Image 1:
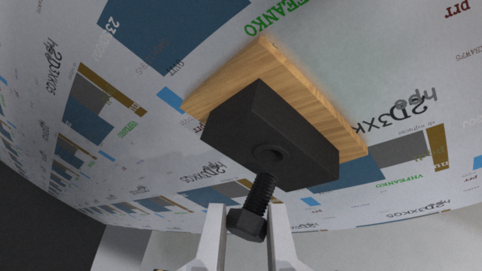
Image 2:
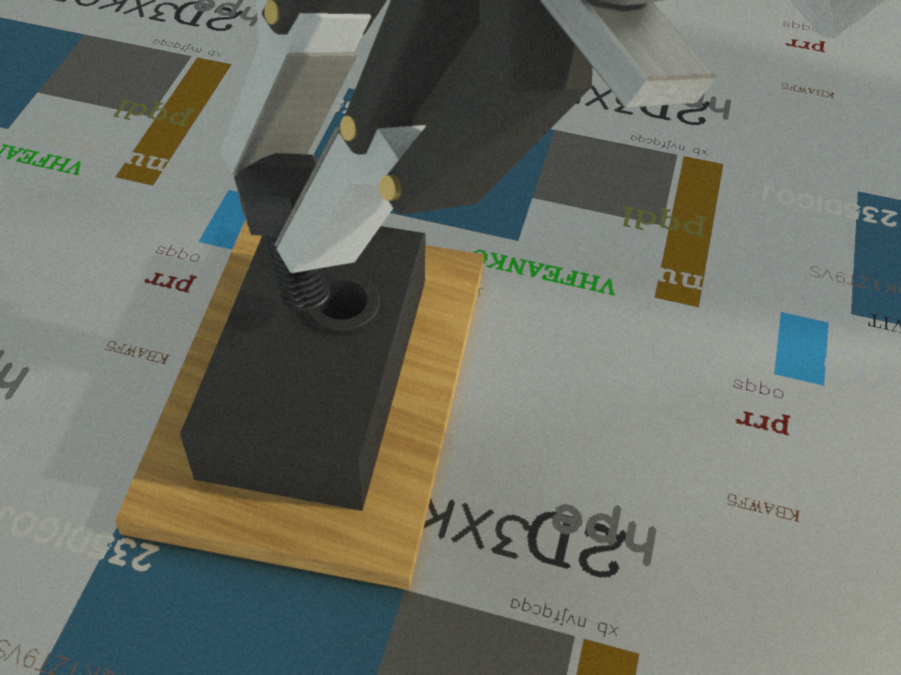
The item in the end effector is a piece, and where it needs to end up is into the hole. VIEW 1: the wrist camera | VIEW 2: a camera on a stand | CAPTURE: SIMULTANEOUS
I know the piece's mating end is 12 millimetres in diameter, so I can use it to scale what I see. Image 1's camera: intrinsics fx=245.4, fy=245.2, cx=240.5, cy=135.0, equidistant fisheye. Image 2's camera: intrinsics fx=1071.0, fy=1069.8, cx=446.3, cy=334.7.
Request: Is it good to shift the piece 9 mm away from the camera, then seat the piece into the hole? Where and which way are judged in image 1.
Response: Not yet. That move goes the wrong way. Tilt the piece's back end 11° right, pivoting on its tip. Move the piece 9 mm towards the camera. Then guide it straight in.
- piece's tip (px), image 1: [268, 176]
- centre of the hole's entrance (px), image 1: [271, 155]
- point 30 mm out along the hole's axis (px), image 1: [261, 211]
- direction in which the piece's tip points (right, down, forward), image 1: [0.40, -0.75, 0.53]
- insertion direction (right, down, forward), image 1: [0.21, -0.80, 0.57]
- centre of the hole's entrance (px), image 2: [342, 299]
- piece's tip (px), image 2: [306, 295]
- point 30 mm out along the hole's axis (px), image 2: [335, 213]
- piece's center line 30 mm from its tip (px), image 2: [283, 190]
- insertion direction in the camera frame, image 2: [-0.03, 0.62, 0.78]
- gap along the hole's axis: 7 mm
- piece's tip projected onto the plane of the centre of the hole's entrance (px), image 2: [308, 315]
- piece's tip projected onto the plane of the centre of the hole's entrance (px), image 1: [270, 164]

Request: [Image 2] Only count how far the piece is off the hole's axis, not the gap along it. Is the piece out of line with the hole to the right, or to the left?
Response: left

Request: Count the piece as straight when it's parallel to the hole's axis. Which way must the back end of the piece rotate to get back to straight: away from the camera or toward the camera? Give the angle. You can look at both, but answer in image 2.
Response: Toward the camera, 10°

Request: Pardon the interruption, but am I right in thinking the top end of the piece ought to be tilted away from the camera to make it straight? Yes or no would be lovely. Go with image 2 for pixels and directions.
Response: No
